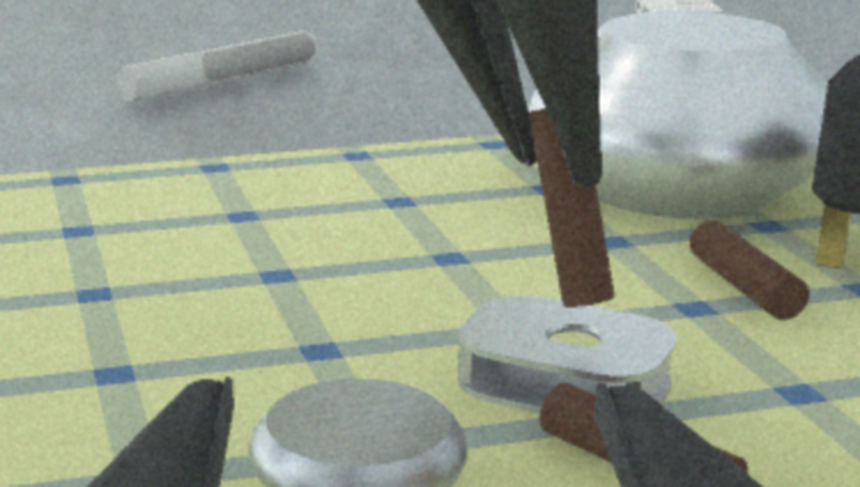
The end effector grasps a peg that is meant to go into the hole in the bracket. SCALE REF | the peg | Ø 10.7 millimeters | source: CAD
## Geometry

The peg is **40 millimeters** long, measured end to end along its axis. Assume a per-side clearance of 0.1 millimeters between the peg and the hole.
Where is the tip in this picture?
[588, 301]
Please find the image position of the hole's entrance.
[575, 335]
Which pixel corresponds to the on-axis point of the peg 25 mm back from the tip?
[567, 179]
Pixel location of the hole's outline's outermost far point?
[576, 325]
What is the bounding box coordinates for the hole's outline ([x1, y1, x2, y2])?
[548, 324, 601, 346]
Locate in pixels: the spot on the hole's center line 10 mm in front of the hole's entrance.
[578, 291]
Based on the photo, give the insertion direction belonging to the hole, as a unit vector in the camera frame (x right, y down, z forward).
[0.01, 0.90, 0.44]
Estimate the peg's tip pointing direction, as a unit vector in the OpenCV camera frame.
[0.20, 0.96, 0.18]
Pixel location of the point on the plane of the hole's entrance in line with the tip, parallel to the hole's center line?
[585, 341]
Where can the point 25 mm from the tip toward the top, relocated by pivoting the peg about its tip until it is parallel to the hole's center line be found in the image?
[598, 183]
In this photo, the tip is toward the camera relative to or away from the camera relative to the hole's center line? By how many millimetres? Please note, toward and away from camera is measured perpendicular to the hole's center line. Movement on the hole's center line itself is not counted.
toward, 3 mm
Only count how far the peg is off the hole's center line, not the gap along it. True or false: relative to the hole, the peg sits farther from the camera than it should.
False
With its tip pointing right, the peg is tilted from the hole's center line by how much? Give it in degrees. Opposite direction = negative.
14
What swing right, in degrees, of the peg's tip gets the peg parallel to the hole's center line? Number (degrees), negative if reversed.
-14
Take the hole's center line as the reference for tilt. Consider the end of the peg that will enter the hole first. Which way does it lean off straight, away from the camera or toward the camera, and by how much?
Toward the camera, 13°
